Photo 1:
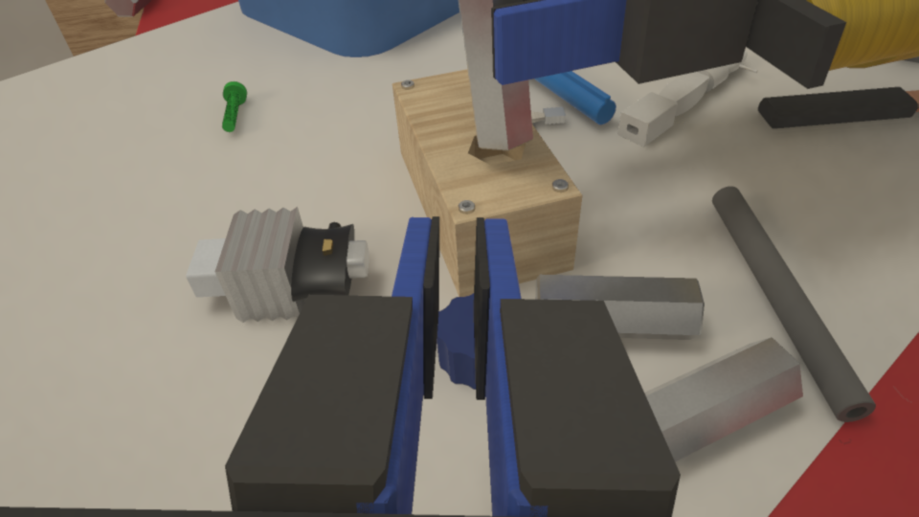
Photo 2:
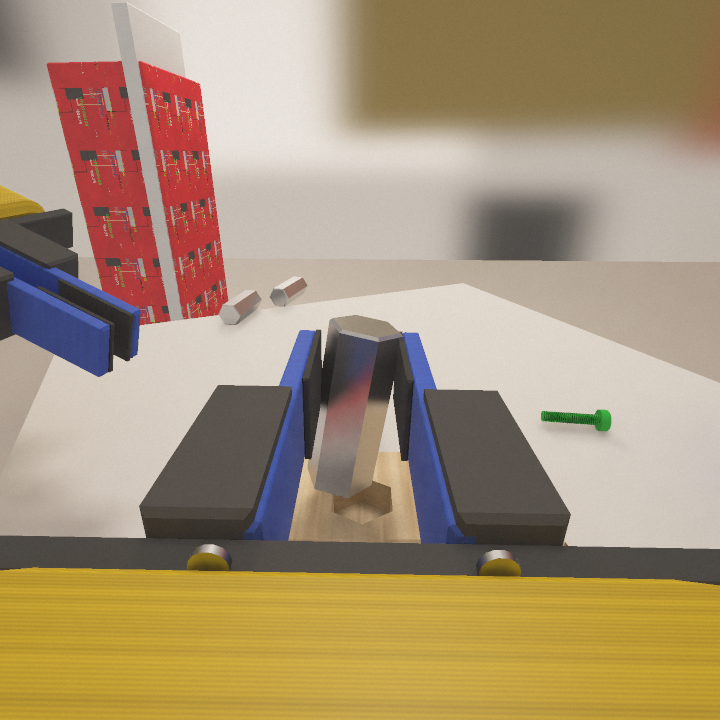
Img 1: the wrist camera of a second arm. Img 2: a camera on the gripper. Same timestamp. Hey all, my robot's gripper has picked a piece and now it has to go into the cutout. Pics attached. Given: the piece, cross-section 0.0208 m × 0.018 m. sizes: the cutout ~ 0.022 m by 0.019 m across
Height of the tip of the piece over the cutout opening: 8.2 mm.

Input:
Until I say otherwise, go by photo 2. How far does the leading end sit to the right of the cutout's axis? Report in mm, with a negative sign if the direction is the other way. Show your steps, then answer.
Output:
Leading end at (338, 478), cutout at (361, 498)
Gap along the axis ≈ 8.2 mm
Pushed straight in, it lands at (339, 498)
Its miss has a component of 22.7 px to the left
Scale that way ≈ 3.13 px/mm
Offset = 22.7 / 3.13 = 7.3 mm
=> -7.3
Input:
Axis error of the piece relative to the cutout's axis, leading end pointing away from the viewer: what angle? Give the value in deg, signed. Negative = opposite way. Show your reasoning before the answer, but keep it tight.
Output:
If it were straight, the piece would be seen about 51° from end-on
It's seen about 54° from end-on
Its back end leans 54 - 51 = 3° away from the viewer, so its leading end points toward the viewer
=> -3
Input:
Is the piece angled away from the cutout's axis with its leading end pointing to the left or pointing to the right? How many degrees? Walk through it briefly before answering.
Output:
Leading end at (338, 478)
50 mm back along its center line: (366, 327)
If it were straight, that would be at (333, 327)
The difference has a component of 32.4 px to the right
At about 3.71 px/mm, that's 32.4 / 3.71 = 8.7 mm
Its back end leans asin(8.7 / 50) = 10° that way, so its leading end points to the left
=> 10° left
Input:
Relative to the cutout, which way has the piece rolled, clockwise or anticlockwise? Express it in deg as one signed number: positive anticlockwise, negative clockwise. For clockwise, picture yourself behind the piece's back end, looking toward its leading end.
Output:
18
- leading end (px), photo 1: (504, 138)
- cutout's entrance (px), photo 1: (497, 147)
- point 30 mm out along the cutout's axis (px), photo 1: (497, 69)
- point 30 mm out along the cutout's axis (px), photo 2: (361, 418)
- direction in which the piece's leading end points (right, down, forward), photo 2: [-0.17, 0.92, 0.36]
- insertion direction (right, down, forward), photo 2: [0.01, 0.91, 0.41]
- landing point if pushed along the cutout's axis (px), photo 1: (504, 158)
